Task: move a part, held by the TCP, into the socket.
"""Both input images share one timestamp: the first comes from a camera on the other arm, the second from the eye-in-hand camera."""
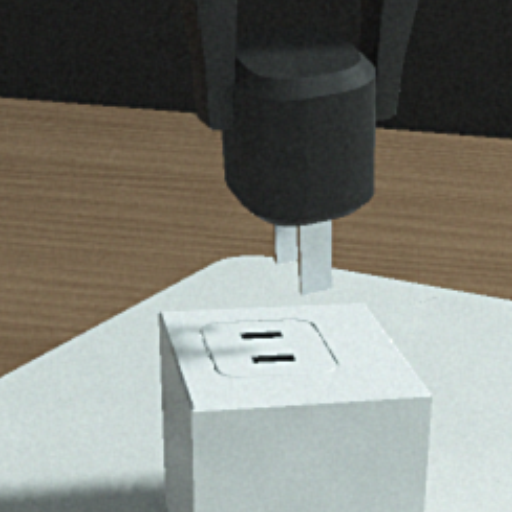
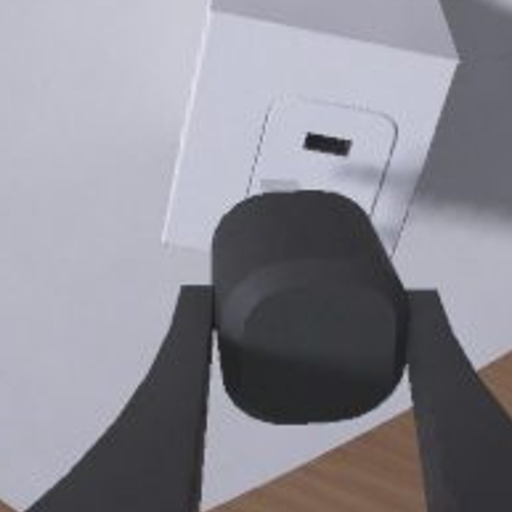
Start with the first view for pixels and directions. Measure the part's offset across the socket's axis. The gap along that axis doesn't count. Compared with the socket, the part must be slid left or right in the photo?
Left
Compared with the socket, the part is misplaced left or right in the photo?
Right
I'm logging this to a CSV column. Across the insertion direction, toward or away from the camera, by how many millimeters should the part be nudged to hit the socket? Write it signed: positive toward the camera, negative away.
3
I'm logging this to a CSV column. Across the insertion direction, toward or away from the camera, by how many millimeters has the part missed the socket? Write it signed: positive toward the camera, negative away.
-3
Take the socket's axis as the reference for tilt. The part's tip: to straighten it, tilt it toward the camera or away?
Toward, by 13°.
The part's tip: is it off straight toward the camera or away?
Away, by 13°.
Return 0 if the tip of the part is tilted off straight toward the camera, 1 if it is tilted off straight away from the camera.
1
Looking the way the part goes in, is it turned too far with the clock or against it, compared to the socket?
Against it
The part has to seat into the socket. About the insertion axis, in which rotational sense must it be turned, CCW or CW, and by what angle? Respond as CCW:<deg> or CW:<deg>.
CW:11
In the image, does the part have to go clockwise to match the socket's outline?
Yes.
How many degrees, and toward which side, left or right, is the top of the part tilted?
3 degrees, left
